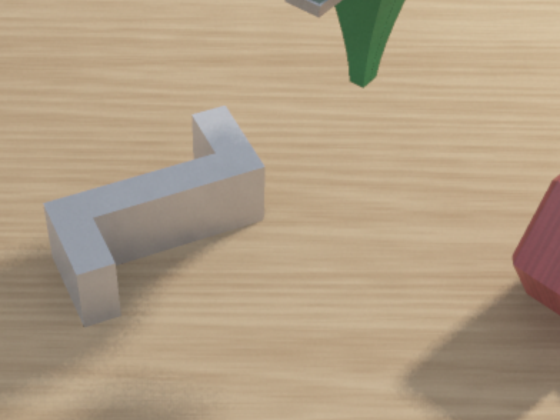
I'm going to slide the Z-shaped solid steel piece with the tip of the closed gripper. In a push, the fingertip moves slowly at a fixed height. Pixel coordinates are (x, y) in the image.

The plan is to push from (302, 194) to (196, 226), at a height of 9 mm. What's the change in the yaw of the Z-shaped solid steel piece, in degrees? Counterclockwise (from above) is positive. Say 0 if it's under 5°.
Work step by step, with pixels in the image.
In the image, it goes mostly left.
The center of mass is at (157, 211). Projected to the push's height, it's at (158, 222).
The push's line passes below the center of mass.
Pushing left, below the center of mass, turns it clockwise.
Answer: -7
